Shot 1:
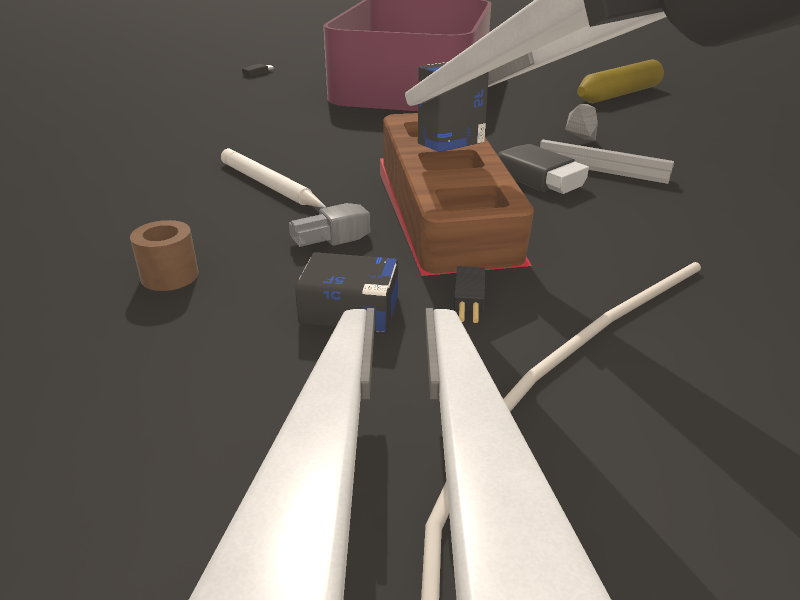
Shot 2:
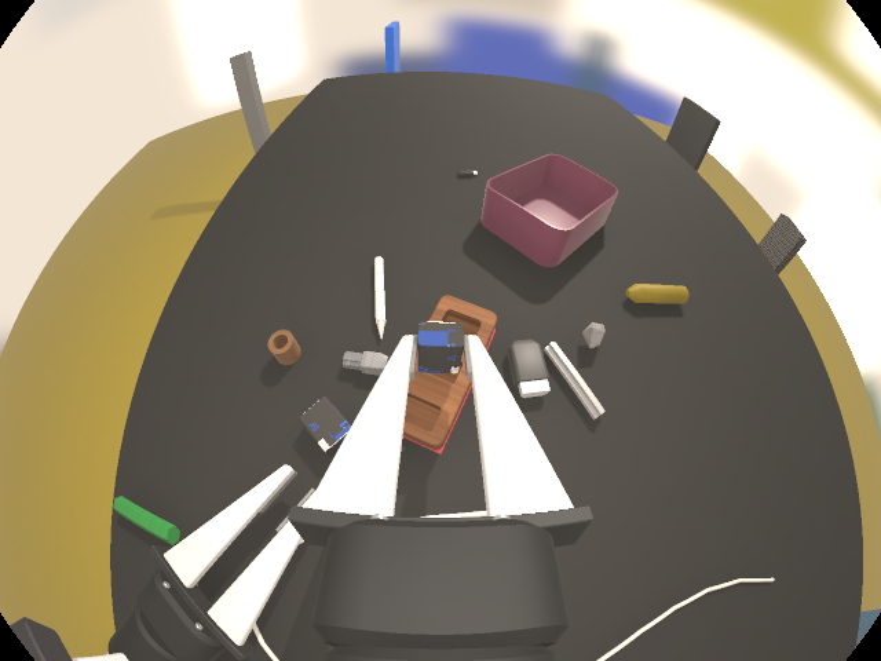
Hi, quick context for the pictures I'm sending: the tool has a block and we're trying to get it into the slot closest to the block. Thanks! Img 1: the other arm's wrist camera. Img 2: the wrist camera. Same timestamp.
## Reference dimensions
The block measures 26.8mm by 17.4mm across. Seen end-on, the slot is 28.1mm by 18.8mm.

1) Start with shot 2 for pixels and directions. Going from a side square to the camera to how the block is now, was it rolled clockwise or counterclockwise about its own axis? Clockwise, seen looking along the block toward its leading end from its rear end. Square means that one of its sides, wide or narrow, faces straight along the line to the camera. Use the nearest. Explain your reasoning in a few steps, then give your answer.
Across its leading end, its midline runs from (418, 361) to (458, 362)
Square to the camera, that would run from (418, 359) to (458, 363)
So it's rolled about 5° counterclockwise
Answer: Counterclockwise

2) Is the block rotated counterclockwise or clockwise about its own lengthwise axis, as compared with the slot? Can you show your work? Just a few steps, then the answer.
Across its leading end, its midline runs from (418, 361) to (458, 362)
Matched to the slot, that would run from (420, 354) to (456, 369)
So it's rolled about 24° counterclockwise
Answer: Counterclockwise

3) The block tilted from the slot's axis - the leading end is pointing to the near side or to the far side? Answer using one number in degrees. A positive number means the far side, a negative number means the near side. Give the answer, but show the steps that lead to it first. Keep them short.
If it were straight, the block would be seen about 23° from end-on
It's seen about 30° from end-on
Its rear end leans 30 - 23 = 7° to the far side, so its leading end points to the near side
Answer: -7

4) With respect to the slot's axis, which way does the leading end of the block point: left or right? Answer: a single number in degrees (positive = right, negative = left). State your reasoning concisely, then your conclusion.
Leading end at (438, 361)
30 mm back along its center line: (441, 336)
If it were straight, that would be at (437, 341)
The difference has a component of 3.1 px right
At about 1.72 px/mm, that's 3.1 / 1.72 = 1.8 mm
Its rear end leans asin(1.8 / 30) = 3° that way, so its leading end points left
Answer: -3
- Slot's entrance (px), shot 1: (451, 159)
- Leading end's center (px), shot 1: (451, 142)
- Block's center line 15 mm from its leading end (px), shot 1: (452, 108)
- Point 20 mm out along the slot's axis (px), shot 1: (454, 117)
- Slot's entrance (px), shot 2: (440, 365)
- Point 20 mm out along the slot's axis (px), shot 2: (440, 354)
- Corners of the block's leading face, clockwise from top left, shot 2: (418, 350), (457, 351), (458, 373), (417, 372)
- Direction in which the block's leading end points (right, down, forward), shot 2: [-0.06, 0.58, 0.81]
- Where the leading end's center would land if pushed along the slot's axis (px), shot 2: (438, 366)
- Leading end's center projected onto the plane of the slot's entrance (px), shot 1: (449, 160)

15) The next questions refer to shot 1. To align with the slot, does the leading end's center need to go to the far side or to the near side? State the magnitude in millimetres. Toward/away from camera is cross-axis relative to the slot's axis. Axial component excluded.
Far side, 1.3 mm
